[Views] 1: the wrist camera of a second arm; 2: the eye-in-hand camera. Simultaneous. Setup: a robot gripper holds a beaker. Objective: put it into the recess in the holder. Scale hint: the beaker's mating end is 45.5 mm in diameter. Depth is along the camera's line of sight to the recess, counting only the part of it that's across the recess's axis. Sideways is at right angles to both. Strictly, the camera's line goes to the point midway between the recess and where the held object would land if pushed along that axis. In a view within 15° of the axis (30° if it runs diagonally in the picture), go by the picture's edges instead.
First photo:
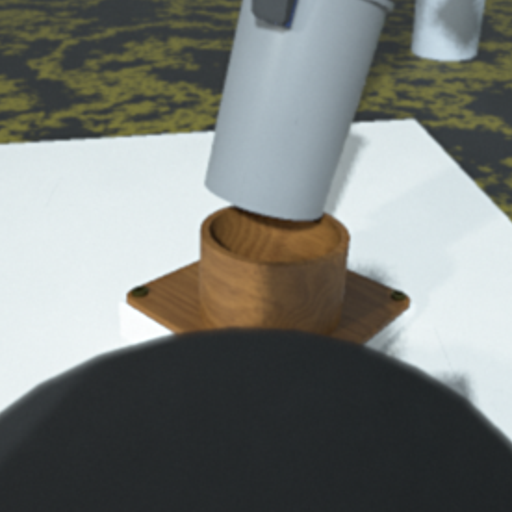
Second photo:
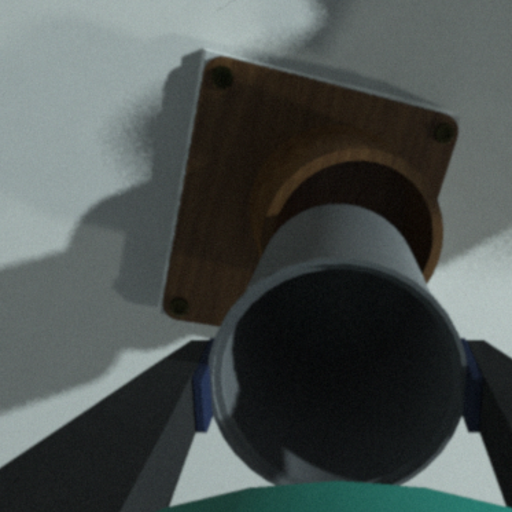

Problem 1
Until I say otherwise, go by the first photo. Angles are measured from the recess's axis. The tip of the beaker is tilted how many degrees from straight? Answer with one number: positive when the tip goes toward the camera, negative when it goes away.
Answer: +7°

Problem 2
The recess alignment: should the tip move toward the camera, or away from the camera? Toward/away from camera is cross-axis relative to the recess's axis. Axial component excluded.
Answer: Toward

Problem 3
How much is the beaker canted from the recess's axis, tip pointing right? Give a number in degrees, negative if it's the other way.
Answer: -11

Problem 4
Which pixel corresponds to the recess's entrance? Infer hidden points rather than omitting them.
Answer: (275, 230)

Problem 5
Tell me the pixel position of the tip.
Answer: (264, 196)

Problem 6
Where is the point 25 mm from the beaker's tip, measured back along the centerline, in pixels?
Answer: (281, 131)

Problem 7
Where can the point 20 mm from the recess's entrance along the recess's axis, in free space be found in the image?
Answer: (279, 178)

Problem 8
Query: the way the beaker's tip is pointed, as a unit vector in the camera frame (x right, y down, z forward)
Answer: [-0.27, 0.92, 0.29]

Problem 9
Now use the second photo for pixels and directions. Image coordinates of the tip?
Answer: (337, 284)

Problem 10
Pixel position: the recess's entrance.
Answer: (354, 243)

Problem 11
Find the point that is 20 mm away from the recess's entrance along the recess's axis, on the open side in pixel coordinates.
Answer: (369, 268)

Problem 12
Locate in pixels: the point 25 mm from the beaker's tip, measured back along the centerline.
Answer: (337, 309)

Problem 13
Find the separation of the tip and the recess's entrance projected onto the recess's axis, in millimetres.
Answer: 9.0 mm

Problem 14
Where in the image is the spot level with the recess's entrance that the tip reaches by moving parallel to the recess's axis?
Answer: (331, 272)

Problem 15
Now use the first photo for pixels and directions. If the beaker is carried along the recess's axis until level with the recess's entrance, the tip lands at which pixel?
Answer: (263, 218)

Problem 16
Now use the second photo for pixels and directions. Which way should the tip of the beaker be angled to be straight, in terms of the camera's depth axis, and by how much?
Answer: Toward the camera, 12°
